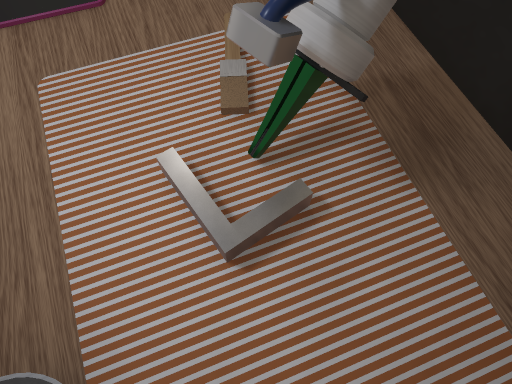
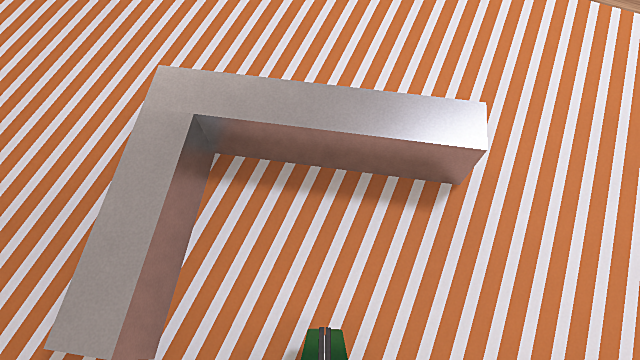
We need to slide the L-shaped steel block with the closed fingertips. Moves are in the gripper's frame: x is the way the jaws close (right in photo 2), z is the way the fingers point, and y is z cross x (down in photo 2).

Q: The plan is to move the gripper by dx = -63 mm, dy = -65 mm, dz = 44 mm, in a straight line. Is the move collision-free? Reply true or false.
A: false

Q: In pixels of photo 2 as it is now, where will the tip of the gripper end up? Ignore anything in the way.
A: [157, 105]

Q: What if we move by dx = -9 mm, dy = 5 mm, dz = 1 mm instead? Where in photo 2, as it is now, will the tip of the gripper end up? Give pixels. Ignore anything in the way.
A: [295, 347]

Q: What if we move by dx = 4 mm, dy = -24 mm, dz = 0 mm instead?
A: [338, 274]
